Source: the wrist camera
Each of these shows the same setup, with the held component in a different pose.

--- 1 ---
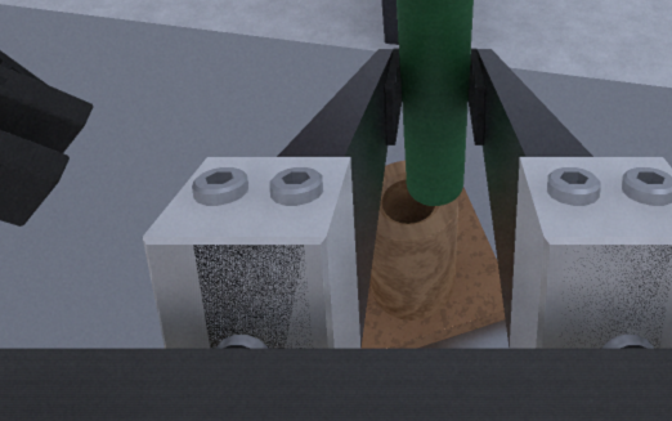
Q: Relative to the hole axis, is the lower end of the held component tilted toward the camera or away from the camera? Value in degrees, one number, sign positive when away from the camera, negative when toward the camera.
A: +1
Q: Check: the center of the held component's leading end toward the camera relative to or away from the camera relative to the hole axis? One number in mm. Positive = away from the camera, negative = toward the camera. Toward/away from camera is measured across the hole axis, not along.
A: -16
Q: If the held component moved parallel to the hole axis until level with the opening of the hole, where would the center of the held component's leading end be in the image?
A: (435, 232)

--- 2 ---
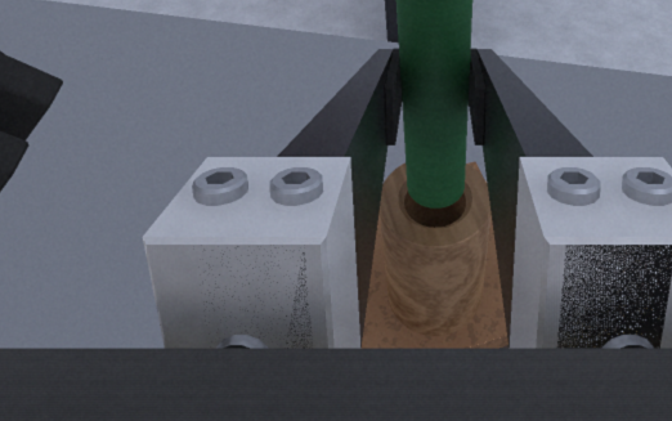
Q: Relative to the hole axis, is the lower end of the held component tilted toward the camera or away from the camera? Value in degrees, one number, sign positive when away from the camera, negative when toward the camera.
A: 0
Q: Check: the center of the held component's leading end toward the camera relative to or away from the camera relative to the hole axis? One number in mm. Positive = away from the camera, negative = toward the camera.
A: 0
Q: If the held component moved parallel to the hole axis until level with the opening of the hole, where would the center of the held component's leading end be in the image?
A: (435, 197)

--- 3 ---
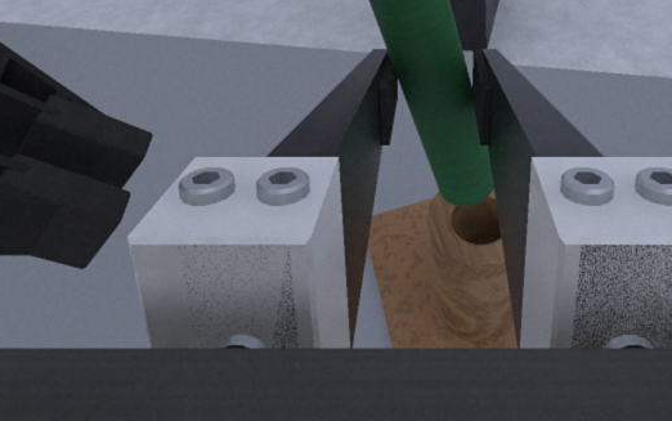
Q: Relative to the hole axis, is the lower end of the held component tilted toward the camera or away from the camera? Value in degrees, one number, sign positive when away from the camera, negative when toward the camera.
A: 0
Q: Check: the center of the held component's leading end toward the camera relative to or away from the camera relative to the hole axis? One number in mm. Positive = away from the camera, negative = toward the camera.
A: -3
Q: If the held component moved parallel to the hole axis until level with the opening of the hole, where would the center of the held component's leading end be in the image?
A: (469, 223)

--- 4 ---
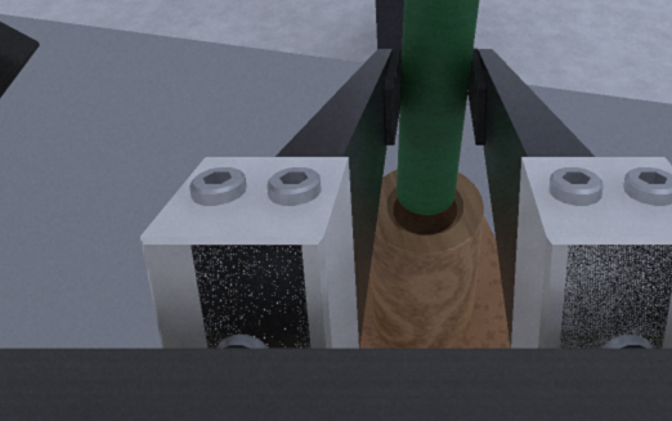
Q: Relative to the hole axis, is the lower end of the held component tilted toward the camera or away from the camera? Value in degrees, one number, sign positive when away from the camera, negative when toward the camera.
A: 0
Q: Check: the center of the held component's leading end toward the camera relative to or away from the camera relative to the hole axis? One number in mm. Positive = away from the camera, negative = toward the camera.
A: +2
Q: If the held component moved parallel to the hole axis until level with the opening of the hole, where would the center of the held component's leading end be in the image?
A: (425, 200)

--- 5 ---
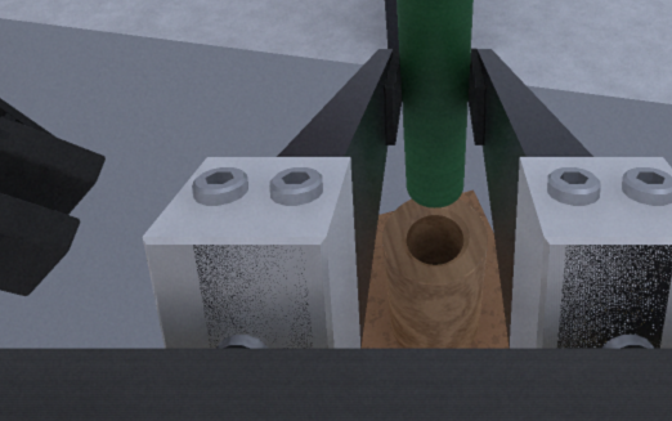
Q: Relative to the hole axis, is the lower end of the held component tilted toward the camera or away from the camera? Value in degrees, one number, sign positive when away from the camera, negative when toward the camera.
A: 0
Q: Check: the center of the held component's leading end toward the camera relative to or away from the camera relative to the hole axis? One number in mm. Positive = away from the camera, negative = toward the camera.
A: 0
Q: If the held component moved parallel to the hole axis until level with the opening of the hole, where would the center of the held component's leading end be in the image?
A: (435, 235)

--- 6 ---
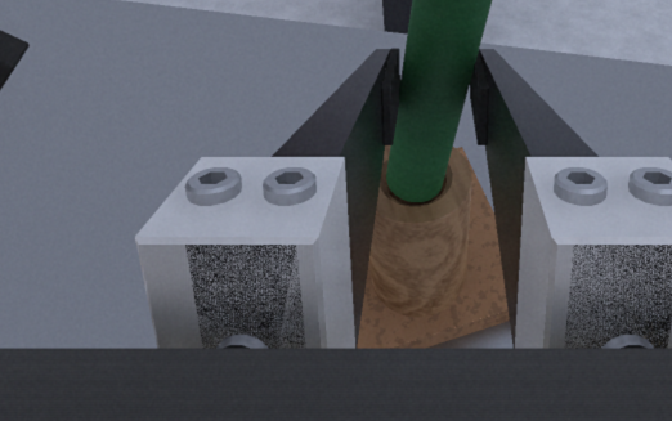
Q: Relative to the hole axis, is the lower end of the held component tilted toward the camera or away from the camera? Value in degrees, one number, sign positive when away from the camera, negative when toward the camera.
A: +4
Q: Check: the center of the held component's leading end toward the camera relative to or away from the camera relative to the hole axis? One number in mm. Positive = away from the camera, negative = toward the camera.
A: -2
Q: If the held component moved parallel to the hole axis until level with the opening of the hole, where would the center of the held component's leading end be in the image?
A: (414, 181)

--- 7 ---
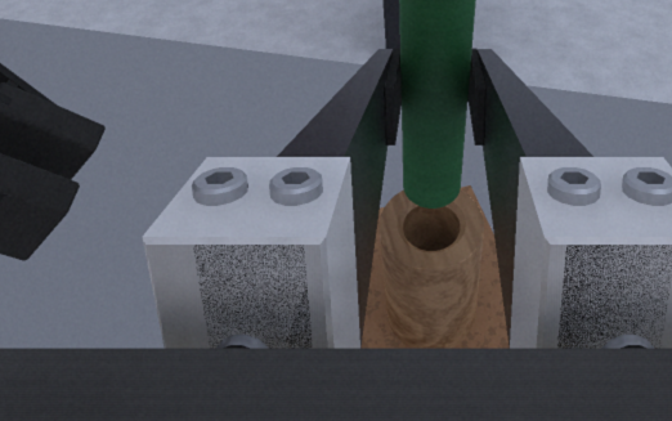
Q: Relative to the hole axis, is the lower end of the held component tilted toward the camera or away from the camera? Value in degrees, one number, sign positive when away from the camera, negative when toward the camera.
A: +1
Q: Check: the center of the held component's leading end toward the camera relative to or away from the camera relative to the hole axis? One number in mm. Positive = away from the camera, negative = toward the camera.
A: -4
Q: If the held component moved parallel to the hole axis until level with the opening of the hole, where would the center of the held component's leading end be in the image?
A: (431, 233)

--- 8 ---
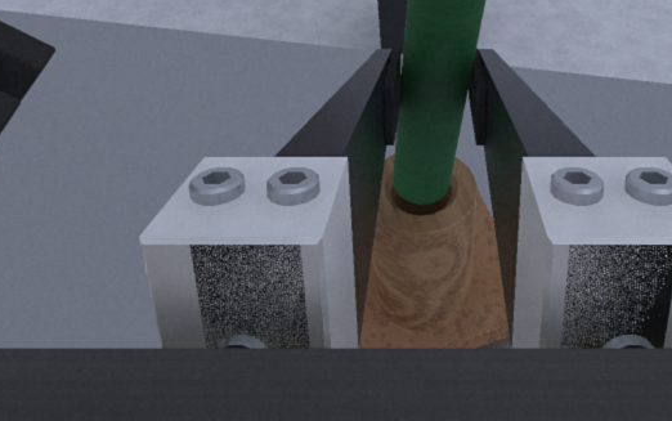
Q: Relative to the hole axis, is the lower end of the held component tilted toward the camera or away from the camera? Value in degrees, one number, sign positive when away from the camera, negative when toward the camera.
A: +6
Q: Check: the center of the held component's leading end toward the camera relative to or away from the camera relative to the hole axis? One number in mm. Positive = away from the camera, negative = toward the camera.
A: -3
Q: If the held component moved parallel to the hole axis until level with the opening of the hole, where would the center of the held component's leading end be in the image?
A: (421, 193)
